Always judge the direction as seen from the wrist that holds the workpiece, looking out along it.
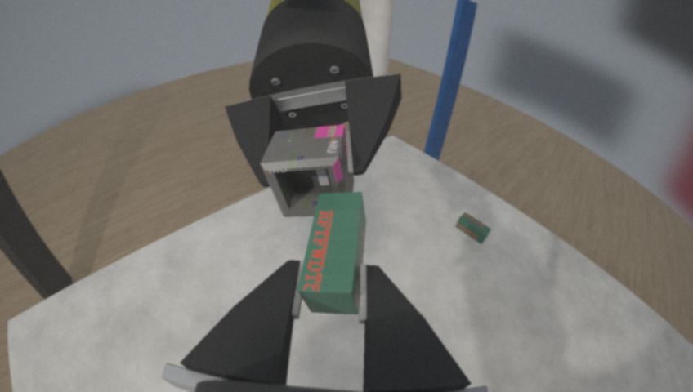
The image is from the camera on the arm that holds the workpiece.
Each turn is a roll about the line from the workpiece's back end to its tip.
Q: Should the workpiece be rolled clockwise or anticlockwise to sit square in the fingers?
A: clockwise
